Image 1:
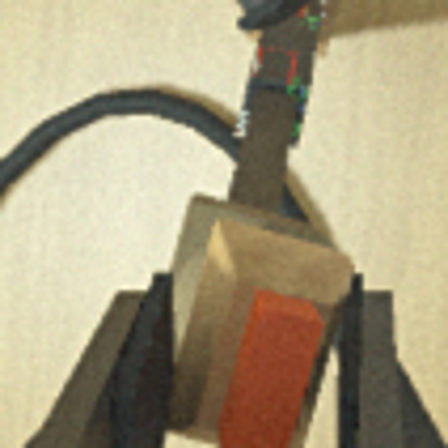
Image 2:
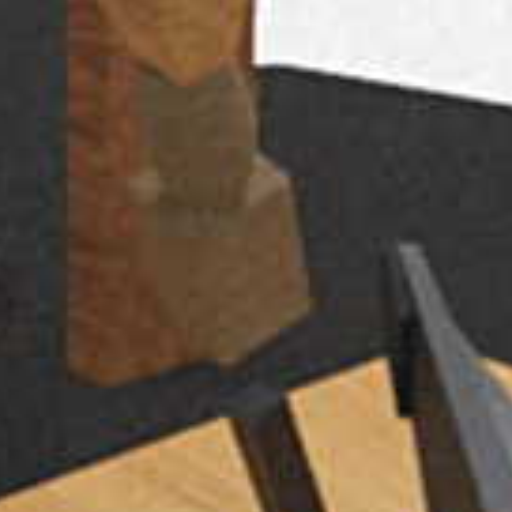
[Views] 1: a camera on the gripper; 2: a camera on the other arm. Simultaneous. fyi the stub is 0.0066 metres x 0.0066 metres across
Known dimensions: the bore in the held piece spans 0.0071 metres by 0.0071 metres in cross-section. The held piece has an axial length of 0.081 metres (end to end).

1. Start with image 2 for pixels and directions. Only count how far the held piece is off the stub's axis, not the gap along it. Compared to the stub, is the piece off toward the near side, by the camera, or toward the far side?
Toward the near side, 3.8 mm.
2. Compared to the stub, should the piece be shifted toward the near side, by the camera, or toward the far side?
Toward the far side, 3.8 mm.
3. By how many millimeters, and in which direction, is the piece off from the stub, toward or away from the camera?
3.8 mm toward the camera
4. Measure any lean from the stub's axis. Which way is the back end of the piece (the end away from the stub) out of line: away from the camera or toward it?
Toward it
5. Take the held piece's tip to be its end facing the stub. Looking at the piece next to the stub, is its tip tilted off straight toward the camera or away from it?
Its tip is tilted off away from the camera.
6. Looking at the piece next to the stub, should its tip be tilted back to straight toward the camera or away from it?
Its tip should be tilted back toward the camera.
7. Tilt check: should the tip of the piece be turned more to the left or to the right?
right
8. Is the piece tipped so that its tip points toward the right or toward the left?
Its tip points toward the left.
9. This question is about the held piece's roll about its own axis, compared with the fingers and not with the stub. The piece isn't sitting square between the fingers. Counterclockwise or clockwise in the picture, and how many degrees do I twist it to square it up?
Counterclockwise, 15.9°
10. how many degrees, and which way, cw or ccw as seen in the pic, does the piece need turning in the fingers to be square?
15.9° ccw
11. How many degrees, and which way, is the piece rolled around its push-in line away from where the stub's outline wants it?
4.0° clockwise.
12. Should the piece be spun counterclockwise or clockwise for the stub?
Counterclockwise
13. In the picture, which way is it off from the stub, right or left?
right
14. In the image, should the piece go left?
Yes
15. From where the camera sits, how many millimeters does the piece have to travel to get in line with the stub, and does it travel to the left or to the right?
1.8 mm, to the left
